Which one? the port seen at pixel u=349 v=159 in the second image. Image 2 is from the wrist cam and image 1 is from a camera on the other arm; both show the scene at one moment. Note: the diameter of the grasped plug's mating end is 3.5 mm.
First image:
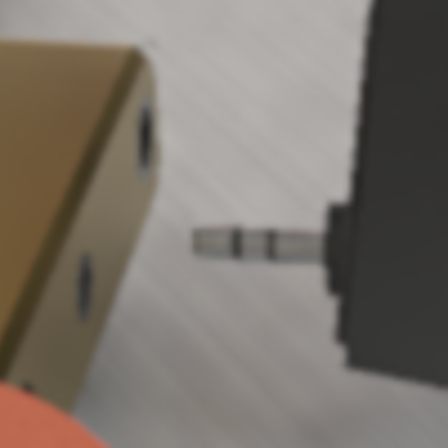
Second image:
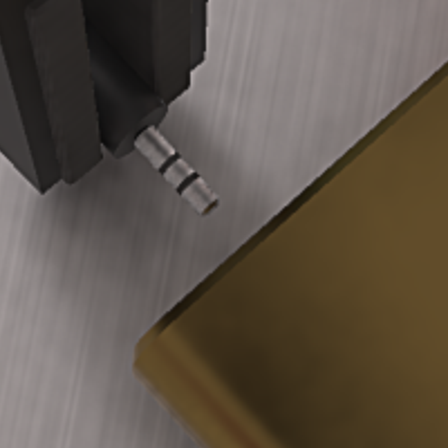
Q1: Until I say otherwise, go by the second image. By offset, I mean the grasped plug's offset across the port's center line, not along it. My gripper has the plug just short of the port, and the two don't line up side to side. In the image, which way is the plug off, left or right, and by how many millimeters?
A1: Left, 17 mm
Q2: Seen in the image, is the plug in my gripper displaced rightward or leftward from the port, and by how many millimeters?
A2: Leftward, 17 mm
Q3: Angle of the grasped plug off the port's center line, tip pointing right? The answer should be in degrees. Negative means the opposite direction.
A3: -1
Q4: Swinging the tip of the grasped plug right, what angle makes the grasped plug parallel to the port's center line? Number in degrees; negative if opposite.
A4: 1
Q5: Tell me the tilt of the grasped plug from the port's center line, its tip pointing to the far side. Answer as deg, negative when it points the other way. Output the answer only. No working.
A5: 2
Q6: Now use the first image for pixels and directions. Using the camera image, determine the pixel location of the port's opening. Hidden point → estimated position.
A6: (84, 286)
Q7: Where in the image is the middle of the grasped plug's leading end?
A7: (194, 240)
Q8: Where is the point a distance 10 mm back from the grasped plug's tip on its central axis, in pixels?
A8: (290, 246)
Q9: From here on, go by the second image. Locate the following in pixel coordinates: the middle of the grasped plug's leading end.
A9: (212, 210)
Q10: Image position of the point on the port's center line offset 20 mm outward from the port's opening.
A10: (243, 49)
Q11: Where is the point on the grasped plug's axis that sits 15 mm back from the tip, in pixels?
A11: (136, 127)
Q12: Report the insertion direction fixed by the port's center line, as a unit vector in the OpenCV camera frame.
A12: [0.67, 0.74, -0.09]
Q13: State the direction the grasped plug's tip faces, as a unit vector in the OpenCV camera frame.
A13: [0.67, 0.74, -0.06]
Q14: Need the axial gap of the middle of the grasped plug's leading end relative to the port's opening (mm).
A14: 8
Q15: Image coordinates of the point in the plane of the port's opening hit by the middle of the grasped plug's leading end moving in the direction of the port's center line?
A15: (252, 252)
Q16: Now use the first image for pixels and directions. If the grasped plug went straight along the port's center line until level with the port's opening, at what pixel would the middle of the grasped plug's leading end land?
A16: (121, 235)
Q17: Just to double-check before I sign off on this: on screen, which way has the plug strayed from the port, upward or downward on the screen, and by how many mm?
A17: Upward, 5 mm
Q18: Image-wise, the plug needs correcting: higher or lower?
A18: Lower
